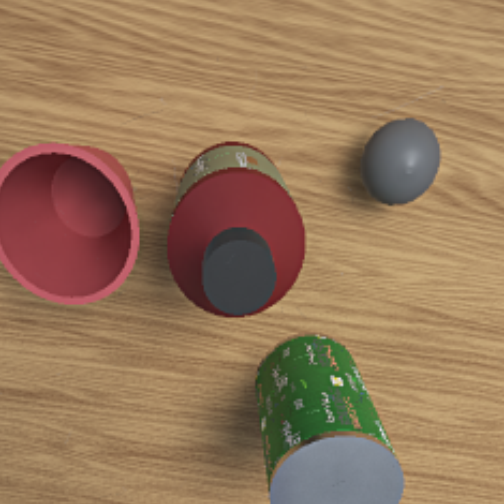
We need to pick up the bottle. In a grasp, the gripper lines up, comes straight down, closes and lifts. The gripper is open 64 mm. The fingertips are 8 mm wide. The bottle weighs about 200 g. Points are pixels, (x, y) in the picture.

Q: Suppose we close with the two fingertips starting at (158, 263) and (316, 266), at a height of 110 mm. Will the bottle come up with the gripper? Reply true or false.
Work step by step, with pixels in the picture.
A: Way in: clear.
The fingers overlap it by 18 mm from their tips.
Width at the pads: 27 mm
Once gripped, the pads press on it head-on.
Weight: about 200 g
Center of mass: (233, 228), 0 mm horizontally from the middle of where it's gripped
The pads can hold that.
Answer: true
